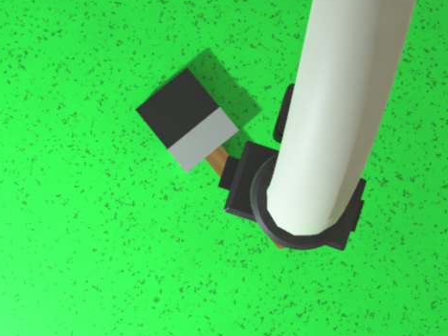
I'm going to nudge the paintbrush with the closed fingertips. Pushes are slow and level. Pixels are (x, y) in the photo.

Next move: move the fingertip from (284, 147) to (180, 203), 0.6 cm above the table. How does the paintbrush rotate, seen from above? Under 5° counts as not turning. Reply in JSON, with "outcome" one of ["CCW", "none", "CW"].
{"outcome": "CW"}

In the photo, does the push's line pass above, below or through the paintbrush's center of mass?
Below it

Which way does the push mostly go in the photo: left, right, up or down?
left
